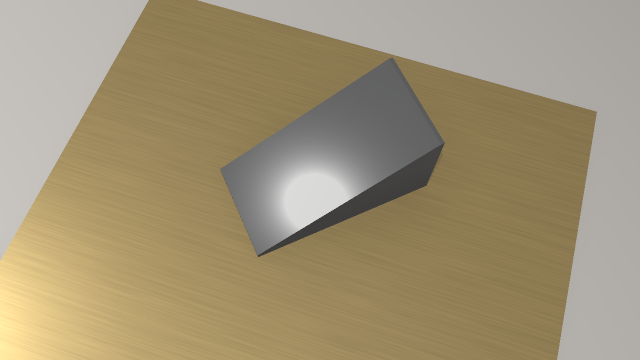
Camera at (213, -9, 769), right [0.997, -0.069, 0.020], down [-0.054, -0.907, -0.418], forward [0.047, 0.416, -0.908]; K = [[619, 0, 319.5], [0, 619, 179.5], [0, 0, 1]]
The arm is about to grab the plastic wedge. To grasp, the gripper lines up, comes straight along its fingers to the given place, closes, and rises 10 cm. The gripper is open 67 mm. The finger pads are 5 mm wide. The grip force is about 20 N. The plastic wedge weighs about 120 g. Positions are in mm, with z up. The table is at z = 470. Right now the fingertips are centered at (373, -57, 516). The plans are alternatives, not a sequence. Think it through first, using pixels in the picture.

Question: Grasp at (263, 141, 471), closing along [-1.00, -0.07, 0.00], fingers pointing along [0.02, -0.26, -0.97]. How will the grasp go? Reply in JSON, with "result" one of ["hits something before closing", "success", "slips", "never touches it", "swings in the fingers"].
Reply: Open fingertips: (320, 161) and (441, 146)
Their height above the table: 1 mm
Way in: a finger hits the plastic wedge at (317, 119).
Answer: {"result": "hits something before closing"}

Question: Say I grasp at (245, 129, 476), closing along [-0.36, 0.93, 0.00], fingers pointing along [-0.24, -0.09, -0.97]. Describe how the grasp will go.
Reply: Open fingertips: (324, 120) and (380, 225)
Their height above the table: 6 mm
Way in: clear.
The fingers overlap it by 33 mm from their tips.
Width at the pads: 51 mm
Once gripped, the pads press on it head-on.
Weight: about 120 g
Center of mass: (349, 154)
The pads can hold that.
Answer: It's held firmly, and lifts cleanly.

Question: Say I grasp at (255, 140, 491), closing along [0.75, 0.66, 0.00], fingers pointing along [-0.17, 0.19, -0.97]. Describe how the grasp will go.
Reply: Open fingertips: (324, 180) and (413, 99)
Their height above the table: 21 mm
Way in: a finger hits the plastic wedge at (329, 185).
Answer: A finger hits the plastic wedge on the way in.

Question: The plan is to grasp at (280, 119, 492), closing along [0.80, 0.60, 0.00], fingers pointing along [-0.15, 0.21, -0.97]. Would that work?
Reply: Open fingertips: (376, 212) and (471, 133)
Their height above the table: 22 mm
Way in: clear.
The fingers overlap it by 14 mm from their tips.
They meet a corner or a slope.
That's too steep for friction to hold.
Answer: No.

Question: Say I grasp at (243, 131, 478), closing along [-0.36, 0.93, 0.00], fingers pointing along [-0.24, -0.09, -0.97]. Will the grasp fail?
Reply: Open fingertips: (320, 116) and (376, 220)
Their height above the table: 8 mm
Way in: clear.
The fingers overlap it by 31 mm from their tips.
Width at the pads: 51 mm
Once gripped, the pads press on it head-on.
Weight: about 120 g
Center of mass: (349, 154)
The pads can hold that.
Answer: No.

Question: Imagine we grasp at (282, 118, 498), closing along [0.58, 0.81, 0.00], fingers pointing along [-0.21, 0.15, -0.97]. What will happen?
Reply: Open fingertips: (398, 222) and (461, 118)
Their height above the table: 28 mm
Way in: clear.
The fingers overlap it by 10 mm from their tips.
They meet a corner or a slope.
That's too steep for friction to hold.
Answer: It slips out as the fingers close.

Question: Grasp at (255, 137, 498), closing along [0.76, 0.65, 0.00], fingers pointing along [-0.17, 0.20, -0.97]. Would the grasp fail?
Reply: Open fingertips: (326, 178) and (417, 96)
Their height above the table: 28 mm
Way in: clear.
The fingers overlap it by 21 mm from their tips.
They meet a corner or a slope.
That's too steep for friction to hold.
Answer: Yes
